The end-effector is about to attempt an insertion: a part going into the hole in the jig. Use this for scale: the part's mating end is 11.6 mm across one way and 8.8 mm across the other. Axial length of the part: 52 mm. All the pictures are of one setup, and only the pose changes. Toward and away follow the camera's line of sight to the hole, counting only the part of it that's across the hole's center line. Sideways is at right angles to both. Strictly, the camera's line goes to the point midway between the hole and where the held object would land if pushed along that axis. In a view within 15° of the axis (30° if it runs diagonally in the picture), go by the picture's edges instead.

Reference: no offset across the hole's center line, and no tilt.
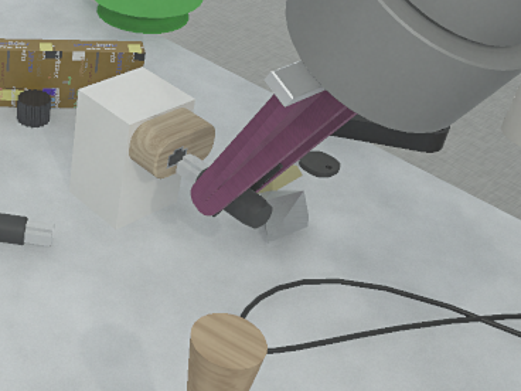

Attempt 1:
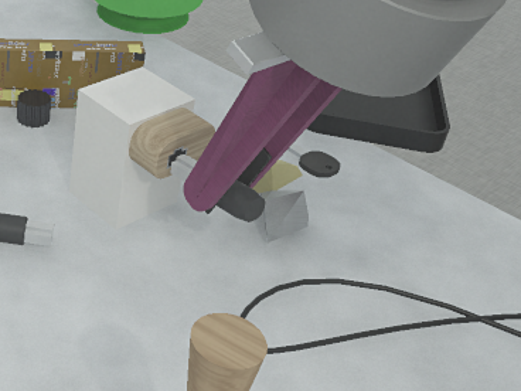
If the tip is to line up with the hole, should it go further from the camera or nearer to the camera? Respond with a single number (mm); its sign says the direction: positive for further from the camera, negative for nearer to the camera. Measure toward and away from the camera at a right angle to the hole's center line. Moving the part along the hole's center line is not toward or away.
0.7
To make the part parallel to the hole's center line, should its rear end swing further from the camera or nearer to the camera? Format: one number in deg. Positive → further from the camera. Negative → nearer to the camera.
6
